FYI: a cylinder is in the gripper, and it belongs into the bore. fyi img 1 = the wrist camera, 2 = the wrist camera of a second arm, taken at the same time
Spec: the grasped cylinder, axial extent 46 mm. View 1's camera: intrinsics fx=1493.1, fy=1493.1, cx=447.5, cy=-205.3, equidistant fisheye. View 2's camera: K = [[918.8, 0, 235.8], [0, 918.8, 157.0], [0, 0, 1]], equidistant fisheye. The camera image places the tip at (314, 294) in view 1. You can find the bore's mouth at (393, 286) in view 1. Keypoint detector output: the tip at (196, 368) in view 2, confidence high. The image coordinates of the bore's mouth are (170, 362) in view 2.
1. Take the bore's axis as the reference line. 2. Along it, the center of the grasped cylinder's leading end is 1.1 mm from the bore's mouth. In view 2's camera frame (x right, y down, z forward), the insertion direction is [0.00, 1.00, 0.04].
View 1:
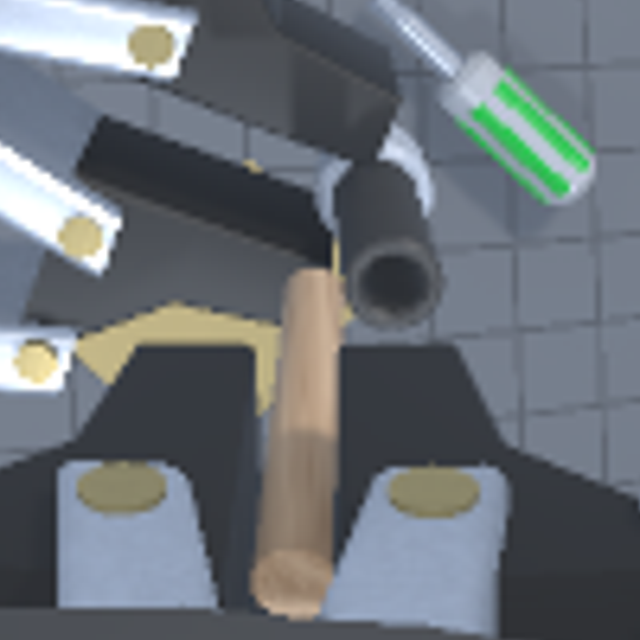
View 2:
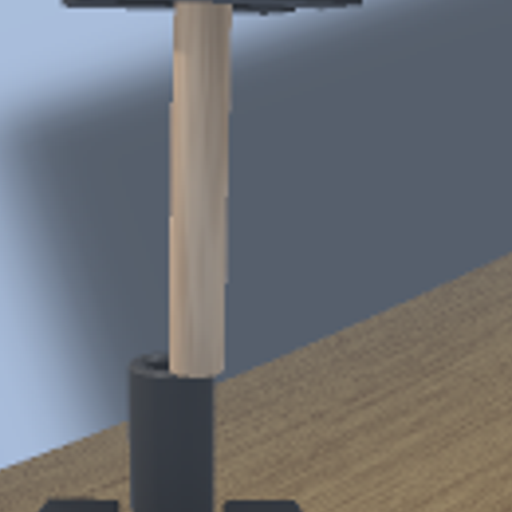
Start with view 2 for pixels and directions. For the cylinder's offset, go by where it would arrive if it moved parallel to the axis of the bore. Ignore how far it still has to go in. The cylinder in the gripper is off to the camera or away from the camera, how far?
To the camera, 6.7 mm.

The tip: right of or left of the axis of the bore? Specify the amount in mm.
2.5 mm right

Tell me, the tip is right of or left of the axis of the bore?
Right

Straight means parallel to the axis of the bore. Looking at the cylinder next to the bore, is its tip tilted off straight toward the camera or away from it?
Its tip is tilted off away from the camera.

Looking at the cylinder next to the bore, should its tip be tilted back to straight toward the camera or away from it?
Its tip should be tilted back toward the camera.

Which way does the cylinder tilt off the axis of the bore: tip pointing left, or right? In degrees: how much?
1.0° left

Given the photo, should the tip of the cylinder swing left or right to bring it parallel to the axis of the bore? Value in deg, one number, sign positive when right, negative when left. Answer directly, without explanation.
1.0
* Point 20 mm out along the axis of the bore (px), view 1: (414, 384)
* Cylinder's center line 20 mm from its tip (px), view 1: (307, 395)
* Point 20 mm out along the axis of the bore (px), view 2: (170, 171)
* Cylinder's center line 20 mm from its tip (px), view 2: (199, 164)
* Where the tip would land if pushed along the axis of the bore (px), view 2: (196, 379)
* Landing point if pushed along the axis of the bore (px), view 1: (313, 289)

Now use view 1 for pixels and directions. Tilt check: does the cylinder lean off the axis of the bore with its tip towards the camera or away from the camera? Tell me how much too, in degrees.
0.5° away

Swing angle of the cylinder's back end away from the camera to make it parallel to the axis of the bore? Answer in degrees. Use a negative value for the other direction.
0.5
